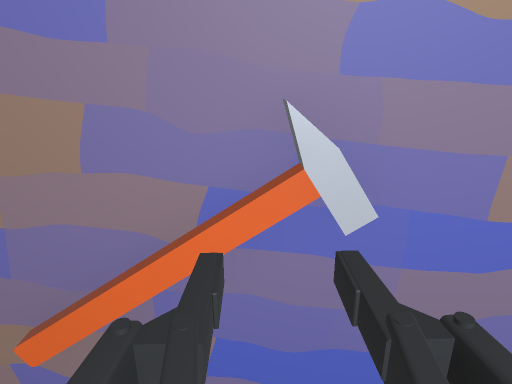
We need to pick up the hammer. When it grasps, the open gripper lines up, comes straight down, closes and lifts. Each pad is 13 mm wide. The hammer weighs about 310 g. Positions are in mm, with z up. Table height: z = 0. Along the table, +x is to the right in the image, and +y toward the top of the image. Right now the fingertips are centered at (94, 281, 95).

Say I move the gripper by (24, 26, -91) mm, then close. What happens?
A finger hits the hammer on the way in.
